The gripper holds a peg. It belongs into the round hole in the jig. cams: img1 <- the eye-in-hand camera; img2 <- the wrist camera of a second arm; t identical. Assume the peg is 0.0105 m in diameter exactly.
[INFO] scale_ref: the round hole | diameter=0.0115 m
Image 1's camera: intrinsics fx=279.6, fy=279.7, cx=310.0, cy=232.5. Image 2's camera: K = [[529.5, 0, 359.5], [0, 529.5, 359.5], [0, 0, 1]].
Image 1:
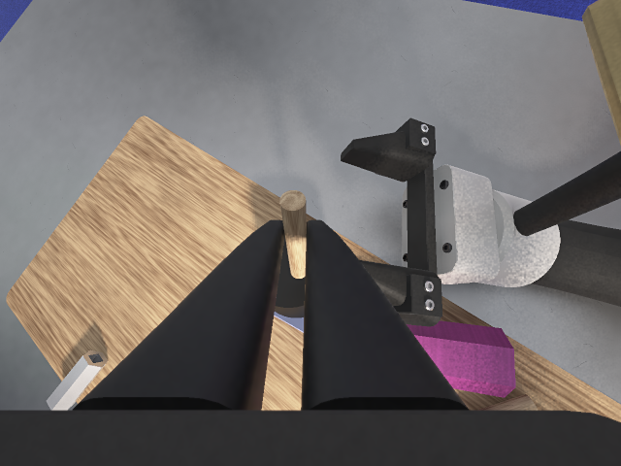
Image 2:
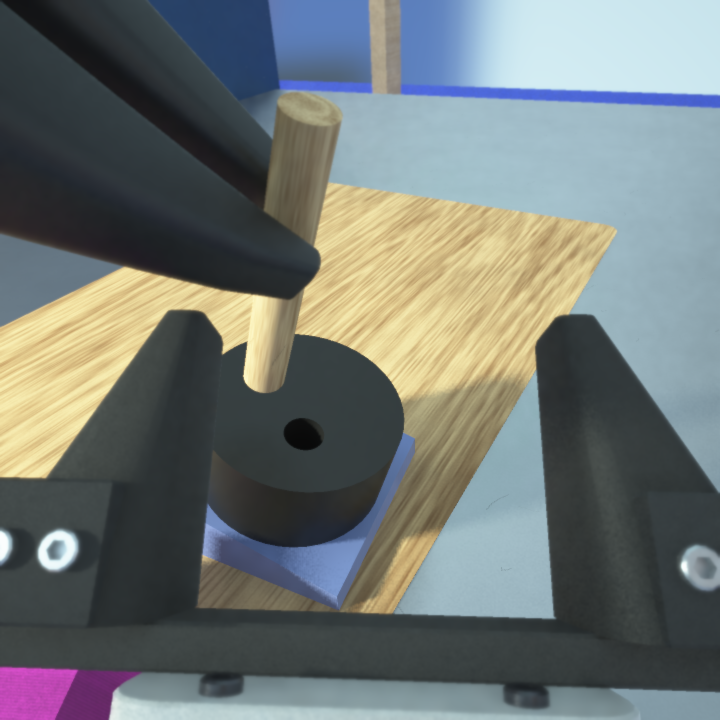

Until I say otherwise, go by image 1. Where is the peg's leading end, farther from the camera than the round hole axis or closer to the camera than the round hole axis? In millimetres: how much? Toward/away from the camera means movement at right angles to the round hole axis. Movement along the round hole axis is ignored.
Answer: Closer, 10.7 mm
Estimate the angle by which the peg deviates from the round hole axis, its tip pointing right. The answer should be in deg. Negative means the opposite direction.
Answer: -7
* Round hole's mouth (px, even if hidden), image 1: (308, 263)
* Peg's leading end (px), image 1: (299, 270)
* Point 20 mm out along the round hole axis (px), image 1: (304, 250)
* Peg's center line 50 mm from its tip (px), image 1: (295, 227)
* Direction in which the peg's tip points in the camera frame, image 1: [0.00, 0.52, 0.86]
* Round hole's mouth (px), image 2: (304, 433)
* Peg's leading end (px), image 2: (264, 376)
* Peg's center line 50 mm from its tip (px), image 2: (292, 215)
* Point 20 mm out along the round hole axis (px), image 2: (314, 384)
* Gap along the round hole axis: 18.0 mm
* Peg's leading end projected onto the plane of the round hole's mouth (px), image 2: (259, 421)
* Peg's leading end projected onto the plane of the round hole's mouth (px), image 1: (303, 280)
